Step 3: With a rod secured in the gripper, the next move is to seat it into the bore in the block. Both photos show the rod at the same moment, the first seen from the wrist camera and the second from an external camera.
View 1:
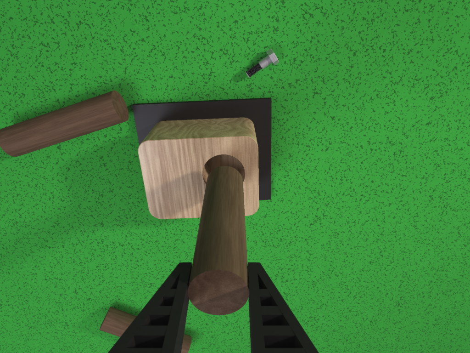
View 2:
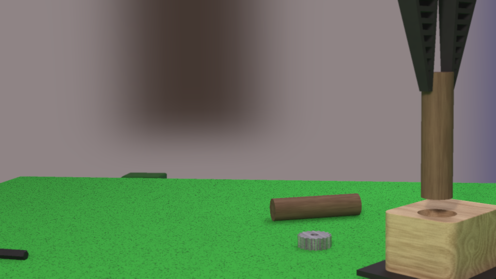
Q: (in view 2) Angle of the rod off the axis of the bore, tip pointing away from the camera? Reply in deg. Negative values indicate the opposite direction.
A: 0
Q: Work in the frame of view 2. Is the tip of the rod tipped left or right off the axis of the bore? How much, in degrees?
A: 0°
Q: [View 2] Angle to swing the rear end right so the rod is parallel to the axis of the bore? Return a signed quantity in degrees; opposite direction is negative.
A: 0
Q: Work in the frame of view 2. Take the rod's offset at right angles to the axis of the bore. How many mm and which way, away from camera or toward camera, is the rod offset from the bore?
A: 1.0 mm toward the camera.
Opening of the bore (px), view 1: [223, 174]
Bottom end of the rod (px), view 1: [224, 182]
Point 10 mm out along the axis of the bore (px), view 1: [223, 181]
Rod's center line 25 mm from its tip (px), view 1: [223, 203]
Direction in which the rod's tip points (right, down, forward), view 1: [0.00, -0.43, 0.90]
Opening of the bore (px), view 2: [437, 213]
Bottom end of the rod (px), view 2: [436, 197]
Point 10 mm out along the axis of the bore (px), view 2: [437, 199]
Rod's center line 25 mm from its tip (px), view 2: [436, 162]
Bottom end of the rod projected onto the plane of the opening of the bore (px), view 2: [436, 213]
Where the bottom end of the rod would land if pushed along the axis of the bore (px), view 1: [225, 174]
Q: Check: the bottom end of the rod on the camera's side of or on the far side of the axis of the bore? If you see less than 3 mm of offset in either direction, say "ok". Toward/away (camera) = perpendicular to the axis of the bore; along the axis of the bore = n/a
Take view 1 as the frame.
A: ok
